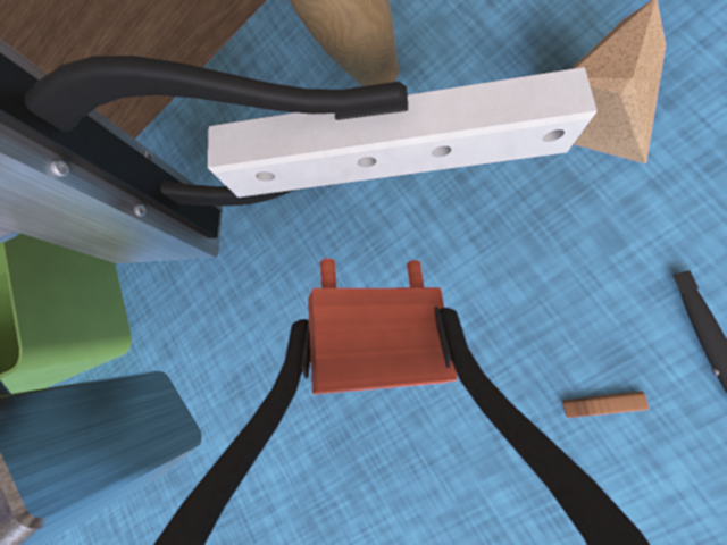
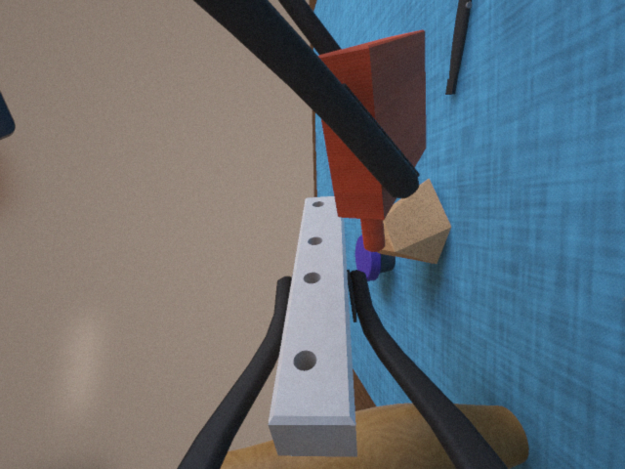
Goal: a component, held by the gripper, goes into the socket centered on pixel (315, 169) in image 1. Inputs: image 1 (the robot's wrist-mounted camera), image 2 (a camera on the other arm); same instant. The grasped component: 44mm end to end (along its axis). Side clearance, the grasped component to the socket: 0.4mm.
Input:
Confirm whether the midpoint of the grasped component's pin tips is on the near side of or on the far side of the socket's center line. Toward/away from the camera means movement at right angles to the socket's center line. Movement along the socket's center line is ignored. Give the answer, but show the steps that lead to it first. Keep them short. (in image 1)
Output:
Image 1: leading end at [371, 261], socket at [315, 169]
Image 2: leading end at [392, 216], socket at [309, 313]
Let g be the gap along the axis, d the offset away from image 1's camera, and s the offset to the right in image 1
s ≈ 16.8 mm
In image 1 it looks 32.8 mm out along the axis: 0.86 g + 0.51 d - 0.04 s = 32.8
In image 2 it looks 28.0 mm across the axis (right is positive): 0.95 d + 0.31 s = 28.0
Solving: g = 24.7 mm, d = 24.0 mm
So: Far side
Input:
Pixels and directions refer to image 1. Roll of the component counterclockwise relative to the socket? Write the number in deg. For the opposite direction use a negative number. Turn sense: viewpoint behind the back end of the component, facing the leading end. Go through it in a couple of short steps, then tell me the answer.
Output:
Across its leading end, its midline runs from [320, 260] to [419, 262]
Matched to the socket, that would run from [320, 268] to [424, 253]
So it's rolled about 24° clockwise
So: -24
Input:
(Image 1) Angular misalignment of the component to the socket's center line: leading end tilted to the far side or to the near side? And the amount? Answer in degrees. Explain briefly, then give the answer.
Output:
If it were straight, the component would be seen about 74° from end-on
It's seen about 68° from end-on
Its back end leans 74 - 68 = 6° to the near side, so its leading end points to the far side
So: Far side, 6°
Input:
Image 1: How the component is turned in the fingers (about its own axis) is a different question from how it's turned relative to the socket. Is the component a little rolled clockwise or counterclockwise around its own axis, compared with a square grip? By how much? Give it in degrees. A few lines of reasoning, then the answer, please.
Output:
Across its leading end, its midline runs from [320, 260] to [419, 262]
Square in the fingers, that would run from [320, 267] to [423, 255]
So it's rolled about 21° clockwise
So: Clockwise, 21°
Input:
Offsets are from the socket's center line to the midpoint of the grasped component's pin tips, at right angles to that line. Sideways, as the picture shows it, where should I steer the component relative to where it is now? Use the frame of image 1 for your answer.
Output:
Further left
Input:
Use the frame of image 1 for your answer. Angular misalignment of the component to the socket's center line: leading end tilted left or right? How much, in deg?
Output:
Left, 1°
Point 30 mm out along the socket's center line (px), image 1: [320, 259]
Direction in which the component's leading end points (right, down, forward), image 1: [-0.10, -0.93, 0.34]
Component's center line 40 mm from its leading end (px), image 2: [380, 62]
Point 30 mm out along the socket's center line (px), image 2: [296, 229]
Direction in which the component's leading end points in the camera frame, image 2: [0.19, 0.85, 0.50]
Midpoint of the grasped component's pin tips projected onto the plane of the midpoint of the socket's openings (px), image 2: [389, 281]
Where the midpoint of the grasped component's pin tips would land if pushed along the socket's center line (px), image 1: [366, 199]
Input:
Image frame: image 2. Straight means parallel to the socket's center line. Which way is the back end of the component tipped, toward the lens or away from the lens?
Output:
Away from the lens
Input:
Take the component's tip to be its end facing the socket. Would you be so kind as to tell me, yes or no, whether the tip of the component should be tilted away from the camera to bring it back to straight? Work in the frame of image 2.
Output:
Yes
